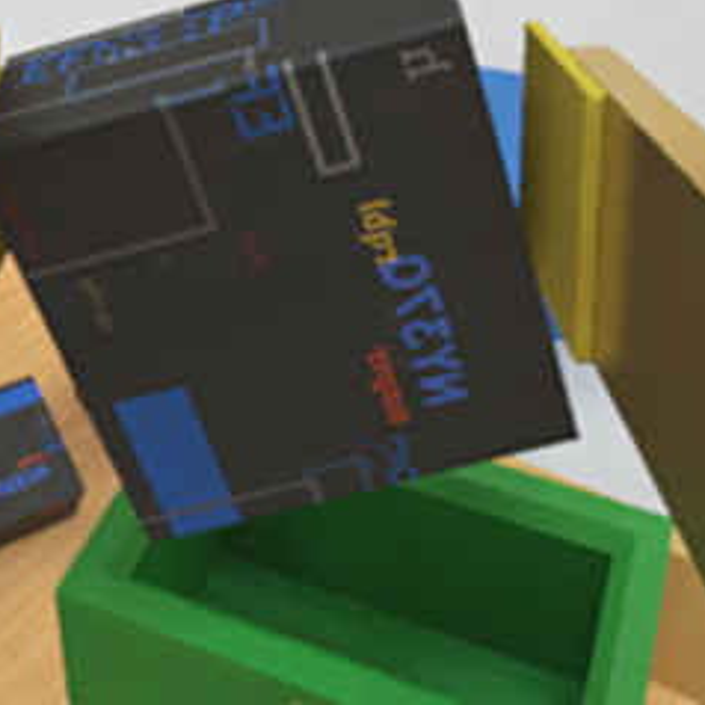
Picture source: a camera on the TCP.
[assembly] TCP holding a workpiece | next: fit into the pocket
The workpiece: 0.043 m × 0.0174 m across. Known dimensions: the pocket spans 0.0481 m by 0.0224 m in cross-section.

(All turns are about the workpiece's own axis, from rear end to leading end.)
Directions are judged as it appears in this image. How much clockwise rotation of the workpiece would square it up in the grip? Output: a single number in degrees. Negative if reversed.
-1
